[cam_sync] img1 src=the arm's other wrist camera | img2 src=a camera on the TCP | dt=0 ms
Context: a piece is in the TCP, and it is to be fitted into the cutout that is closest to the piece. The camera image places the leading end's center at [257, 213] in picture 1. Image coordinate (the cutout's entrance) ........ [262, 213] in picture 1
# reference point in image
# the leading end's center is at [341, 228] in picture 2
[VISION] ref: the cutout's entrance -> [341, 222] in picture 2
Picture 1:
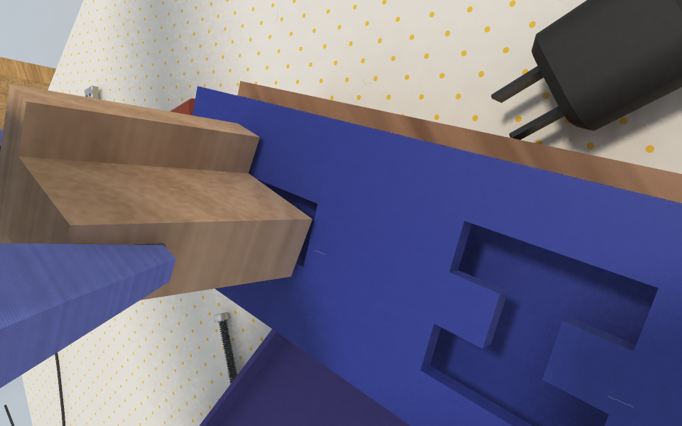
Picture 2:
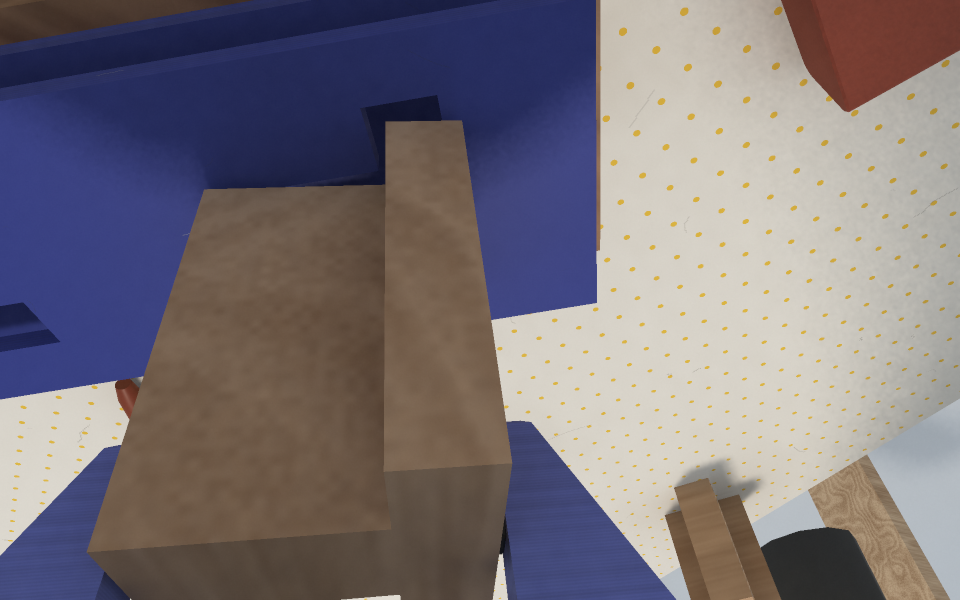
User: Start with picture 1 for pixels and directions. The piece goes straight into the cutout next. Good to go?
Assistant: No. Turn the piece 10 deg counterclockwise, as seen from its rear end. Then slide it straight in.

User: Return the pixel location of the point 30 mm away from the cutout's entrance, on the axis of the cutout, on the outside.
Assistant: [161, 214]

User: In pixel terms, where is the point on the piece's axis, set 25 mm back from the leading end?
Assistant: [174, 214]

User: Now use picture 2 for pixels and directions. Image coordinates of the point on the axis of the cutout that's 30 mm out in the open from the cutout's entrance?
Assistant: [330, 366]

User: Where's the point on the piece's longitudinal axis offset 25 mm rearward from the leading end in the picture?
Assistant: [331, 347]

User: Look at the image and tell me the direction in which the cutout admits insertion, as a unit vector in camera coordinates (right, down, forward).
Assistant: [-0.10, -0.72, 0.69]

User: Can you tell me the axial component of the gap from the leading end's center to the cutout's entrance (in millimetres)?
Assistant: 2

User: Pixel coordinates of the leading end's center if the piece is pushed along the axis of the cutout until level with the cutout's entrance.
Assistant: [341, 221]

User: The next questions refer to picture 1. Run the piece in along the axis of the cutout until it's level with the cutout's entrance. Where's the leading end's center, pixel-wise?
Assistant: [262, 213]

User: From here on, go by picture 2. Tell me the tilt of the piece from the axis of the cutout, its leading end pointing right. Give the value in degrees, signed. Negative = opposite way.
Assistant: 0
